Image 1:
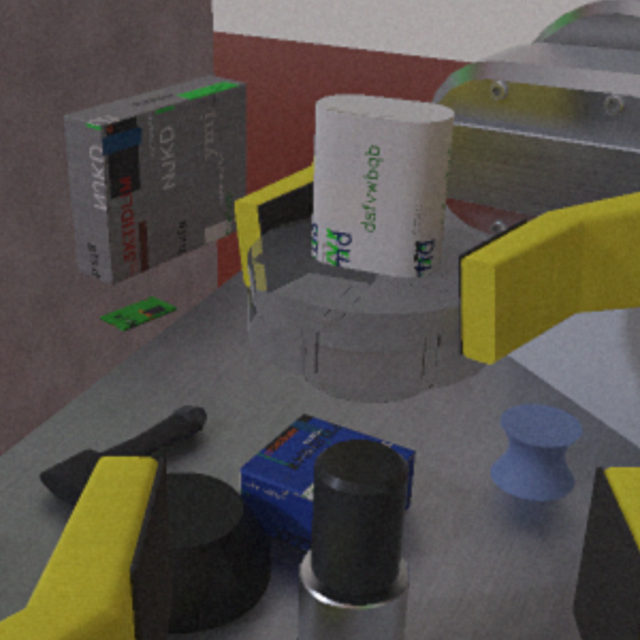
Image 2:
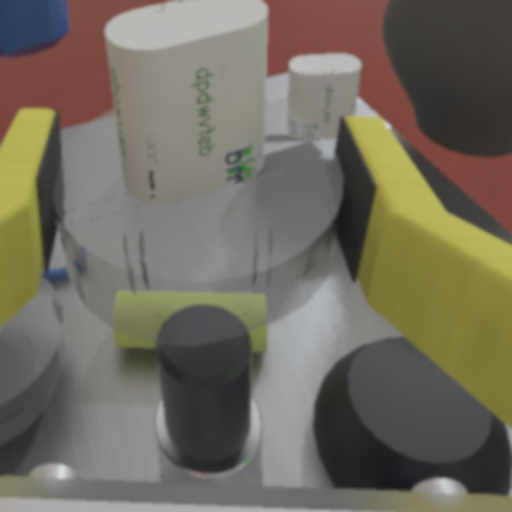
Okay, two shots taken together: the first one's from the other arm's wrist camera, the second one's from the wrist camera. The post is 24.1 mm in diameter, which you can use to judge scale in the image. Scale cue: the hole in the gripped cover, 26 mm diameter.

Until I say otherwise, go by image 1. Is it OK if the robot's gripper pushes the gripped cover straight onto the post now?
Yes. It's lined up and straight, so push it straight on.
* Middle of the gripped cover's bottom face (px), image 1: [368, 369]
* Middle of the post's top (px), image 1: [361, 461]
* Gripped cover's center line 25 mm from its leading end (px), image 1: [374, 273]
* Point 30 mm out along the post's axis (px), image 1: [368, 356]
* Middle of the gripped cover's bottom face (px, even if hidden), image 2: [198, 265]
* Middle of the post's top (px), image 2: [203, 338]
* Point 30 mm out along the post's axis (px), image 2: [198, 253]
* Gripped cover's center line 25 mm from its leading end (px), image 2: [194, 181]
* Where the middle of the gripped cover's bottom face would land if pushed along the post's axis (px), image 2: [203, 339]
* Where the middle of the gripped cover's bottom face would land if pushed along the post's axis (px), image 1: [362, 460]
